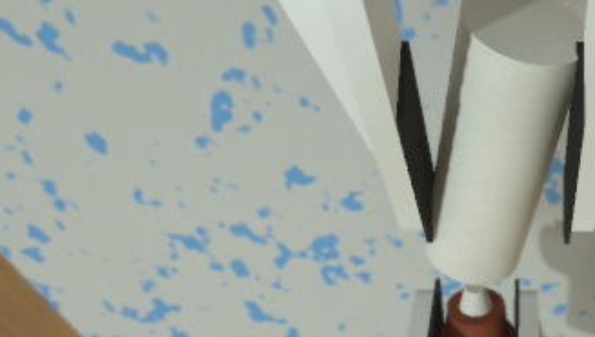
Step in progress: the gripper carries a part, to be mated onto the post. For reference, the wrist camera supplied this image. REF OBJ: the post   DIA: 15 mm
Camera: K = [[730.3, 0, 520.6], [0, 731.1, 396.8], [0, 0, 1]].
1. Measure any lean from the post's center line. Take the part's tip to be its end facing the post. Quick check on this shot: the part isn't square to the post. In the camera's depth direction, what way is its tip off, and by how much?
Away from the camera, 11°
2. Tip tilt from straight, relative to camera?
11° away from the camera.
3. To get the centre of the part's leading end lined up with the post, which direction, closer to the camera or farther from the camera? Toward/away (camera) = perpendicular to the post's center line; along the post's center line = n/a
Farther
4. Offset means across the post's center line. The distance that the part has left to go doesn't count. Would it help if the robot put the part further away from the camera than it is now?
Yes
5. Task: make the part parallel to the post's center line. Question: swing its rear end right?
No
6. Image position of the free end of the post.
(474, 287)
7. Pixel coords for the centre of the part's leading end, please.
(472, 248)
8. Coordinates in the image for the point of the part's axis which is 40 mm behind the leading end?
(514, 78)
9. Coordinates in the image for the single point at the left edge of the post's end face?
(464, 287)
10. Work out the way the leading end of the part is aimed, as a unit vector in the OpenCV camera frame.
[-0.22, 0.52, 0.82]
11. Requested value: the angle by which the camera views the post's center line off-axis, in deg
51 degrees
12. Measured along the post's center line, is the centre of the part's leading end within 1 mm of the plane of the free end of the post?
No
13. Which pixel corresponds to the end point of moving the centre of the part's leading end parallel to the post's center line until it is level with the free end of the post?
(475, 297)
